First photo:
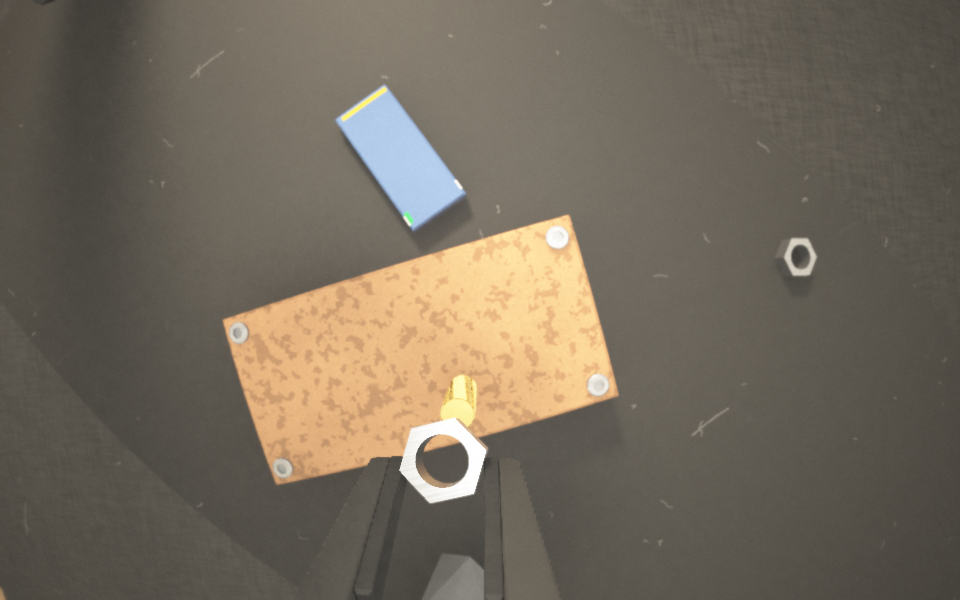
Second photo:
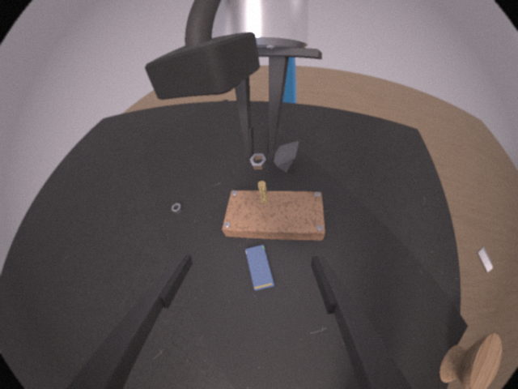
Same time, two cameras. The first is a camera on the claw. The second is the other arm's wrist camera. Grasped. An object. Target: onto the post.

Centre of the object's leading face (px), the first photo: [447, 458]
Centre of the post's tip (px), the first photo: [457, 414]
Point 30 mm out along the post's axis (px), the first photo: [448, 458]
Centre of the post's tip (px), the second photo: [261, 183]
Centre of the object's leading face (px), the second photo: [259, 163]
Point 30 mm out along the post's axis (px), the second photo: [258, 162]
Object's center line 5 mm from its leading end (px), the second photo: [258, 160]
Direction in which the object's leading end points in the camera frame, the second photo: [0.14, 0.35, 0.93]
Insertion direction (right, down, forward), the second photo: [0.10, 0.60, 0.80]
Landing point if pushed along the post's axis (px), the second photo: [262, 183]
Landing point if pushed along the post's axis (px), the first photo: [456, 418]
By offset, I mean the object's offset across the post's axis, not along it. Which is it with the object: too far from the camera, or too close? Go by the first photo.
Too far from the camera, 1 mm.
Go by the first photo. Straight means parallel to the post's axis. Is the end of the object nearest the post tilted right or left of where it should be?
right
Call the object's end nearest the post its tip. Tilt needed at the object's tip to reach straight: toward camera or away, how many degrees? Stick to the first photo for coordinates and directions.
Toward, 14.4°
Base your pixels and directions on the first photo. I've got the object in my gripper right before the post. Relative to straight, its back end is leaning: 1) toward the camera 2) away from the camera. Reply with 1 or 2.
1
